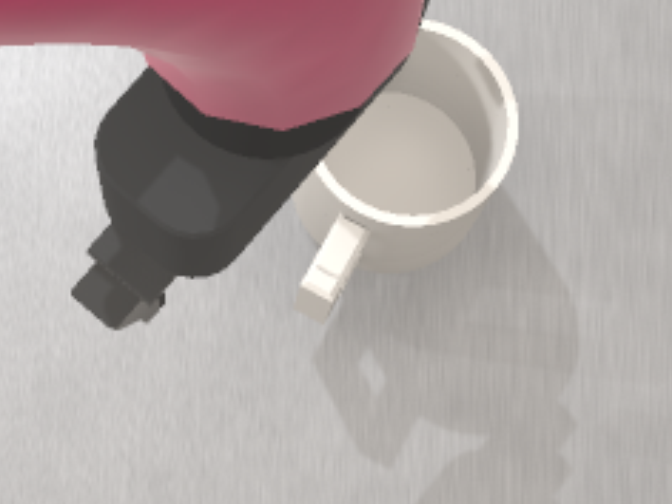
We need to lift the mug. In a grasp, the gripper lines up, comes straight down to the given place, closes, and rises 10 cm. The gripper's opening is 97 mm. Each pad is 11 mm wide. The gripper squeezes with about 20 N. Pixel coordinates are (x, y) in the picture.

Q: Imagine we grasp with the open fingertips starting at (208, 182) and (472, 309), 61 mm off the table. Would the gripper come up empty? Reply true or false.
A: false
